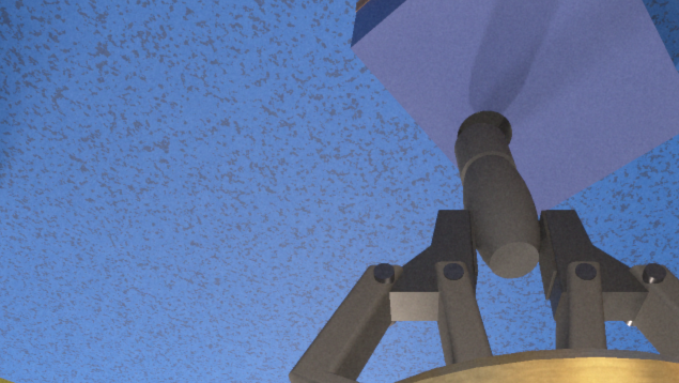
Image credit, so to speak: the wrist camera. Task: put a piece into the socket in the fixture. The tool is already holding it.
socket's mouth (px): [484, 135]
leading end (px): [478, 141]
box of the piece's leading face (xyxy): [458, 123, 499, 159]
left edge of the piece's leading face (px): [458, 147]
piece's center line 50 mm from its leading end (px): [510, 246]
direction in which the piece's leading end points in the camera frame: [-0.08, -0.66, 0.75]
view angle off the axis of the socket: 31°
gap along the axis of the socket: 6.1 mm
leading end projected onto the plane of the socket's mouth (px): [476, 132]
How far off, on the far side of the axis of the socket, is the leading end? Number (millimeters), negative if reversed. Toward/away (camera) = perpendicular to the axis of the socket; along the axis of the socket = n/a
-2.0
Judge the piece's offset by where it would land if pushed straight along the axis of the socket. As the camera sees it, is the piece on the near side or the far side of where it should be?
the near side
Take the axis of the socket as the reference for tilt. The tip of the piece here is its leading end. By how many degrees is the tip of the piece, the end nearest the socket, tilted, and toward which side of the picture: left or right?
2° to the left
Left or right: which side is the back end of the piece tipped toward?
Right
